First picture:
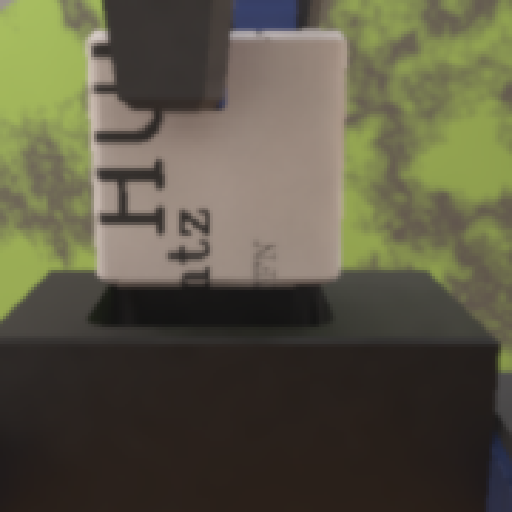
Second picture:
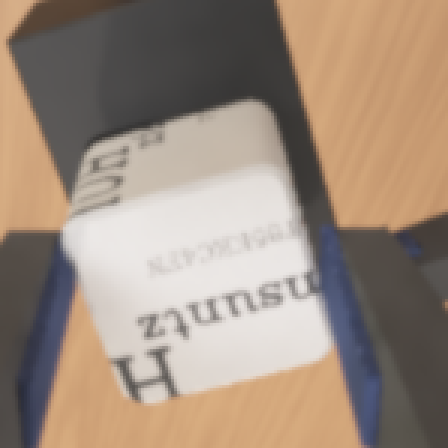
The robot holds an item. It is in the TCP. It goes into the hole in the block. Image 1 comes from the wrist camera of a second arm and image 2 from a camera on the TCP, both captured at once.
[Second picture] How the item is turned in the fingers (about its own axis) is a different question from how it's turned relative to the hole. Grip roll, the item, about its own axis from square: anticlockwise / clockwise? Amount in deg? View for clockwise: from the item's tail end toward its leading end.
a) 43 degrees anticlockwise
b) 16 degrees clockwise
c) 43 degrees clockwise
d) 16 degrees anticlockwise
d

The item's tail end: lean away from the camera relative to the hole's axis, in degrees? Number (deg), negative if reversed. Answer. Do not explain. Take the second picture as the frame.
0

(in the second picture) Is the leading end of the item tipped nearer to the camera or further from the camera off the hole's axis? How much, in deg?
0 degrees

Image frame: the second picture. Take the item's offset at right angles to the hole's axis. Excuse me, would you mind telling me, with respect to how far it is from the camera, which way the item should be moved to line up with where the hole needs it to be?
Farther from the camera

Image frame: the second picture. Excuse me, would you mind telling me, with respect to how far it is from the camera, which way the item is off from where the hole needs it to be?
Too near the camera

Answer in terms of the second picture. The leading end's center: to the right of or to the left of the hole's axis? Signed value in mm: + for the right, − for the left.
0.2

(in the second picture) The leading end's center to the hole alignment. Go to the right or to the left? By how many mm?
left, 0.2 mm
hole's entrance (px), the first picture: (213, 298)
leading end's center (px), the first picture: (220, 263)
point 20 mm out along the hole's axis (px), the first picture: (211, 102)
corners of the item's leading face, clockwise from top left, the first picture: (128, 245), (316, 245), (335, 285), (101, 285)
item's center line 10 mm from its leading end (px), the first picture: (219, 165)
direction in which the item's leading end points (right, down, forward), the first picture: [0.00, 0.96, 0.27]
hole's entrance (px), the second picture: (198, 201)
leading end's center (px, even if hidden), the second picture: (199, 207)
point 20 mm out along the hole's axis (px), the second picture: (199, 274)
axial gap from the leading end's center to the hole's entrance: 3.8 mm
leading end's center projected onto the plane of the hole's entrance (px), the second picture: (199, 195)
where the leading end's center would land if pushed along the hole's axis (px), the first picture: (220, 299)

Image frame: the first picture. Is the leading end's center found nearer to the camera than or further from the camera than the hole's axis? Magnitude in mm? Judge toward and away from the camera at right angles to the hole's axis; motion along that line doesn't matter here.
nearer, 0.4 mm
